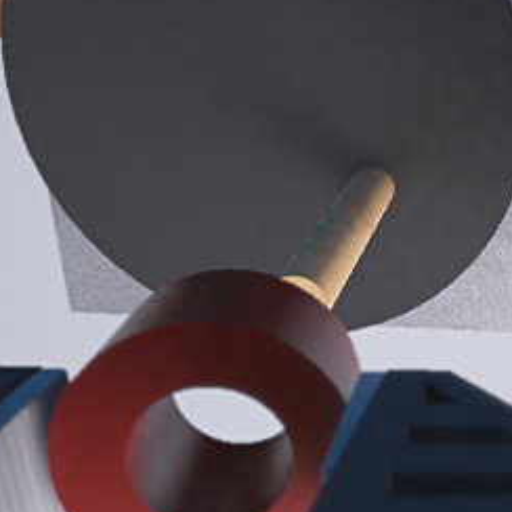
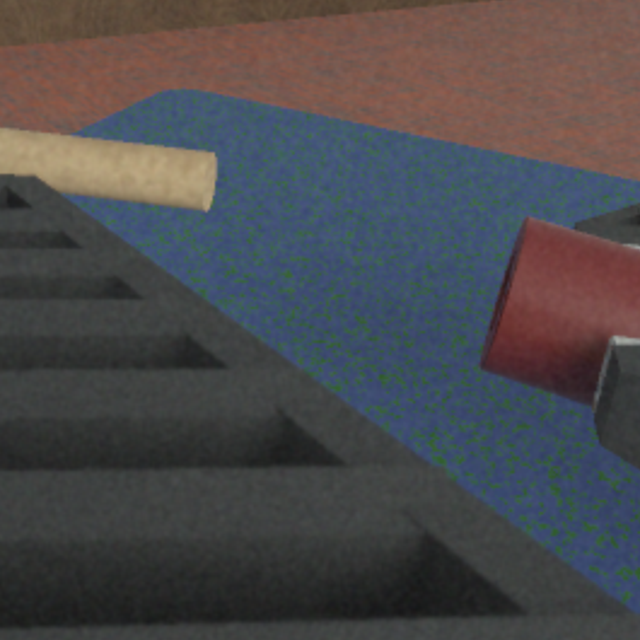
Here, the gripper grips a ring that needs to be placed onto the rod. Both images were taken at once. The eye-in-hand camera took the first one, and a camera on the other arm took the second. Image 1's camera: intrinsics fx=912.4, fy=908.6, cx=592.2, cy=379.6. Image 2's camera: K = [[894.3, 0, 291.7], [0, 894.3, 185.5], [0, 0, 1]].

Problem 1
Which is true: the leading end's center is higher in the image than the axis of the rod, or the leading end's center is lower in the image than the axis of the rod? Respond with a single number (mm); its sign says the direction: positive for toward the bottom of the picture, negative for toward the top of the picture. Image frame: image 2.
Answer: 10
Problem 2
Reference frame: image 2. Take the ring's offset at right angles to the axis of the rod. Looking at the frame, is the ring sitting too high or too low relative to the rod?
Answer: Too low
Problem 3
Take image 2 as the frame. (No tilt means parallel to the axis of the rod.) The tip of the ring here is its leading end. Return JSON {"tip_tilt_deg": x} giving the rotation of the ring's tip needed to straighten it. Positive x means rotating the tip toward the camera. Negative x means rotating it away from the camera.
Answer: {"tip_tilt_deg": 6}
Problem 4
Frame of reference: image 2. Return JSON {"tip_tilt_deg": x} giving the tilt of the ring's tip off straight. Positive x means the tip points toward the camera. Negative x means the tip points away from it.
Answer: {"tip_tilt_deg": -6}
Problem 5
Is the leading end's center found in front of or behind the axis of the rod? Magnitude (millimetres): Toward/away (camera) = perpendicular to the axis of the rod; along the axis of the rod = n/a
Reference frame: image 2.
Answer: In front, 1 mm
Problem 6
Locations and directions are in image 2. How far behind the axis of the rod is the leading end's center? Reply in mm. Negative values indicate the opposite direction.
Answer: -1
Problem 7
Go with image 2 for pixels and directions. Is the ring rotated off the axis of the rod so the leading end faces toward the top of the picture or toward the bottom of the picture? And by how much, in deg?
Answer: Up, 10°
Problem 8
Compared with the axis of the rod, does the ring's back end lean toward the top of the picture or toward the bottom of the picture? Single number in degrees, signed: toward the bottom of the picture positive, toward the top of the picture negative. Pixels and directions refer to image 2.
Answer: 10
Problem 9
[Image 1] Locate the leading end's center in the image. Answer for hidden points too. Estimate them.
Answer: (240, 384)
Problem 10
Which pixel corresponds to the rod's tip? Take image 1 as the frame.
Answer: (296, 305)
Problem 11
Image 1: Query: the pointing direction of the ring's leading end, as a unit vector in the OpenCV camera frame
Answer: [-0.23, -0.33, 0.92]
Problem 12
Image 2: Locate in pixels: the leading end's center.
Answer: (502, 292)
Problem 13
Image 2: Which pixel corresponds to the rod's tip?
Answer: (209, 181)
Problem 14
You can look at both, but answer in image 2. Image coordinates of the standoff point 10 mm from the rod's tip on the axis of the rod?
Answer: (277, 189)
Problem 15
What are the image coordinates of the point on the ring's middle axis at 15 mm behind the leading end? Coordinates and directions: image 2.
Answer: (611, 326)
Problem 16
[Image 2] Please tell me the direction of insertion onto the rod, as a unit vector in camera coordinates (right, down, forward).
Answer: [-0.99, -0.12, 0.10]
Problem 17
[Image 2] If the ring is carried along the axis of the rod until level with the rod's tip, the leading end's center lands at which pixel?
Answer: (199, 253)
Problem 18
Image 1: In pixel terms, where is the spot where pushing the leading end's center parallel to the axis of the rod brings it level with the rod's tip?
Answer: (331, 245)
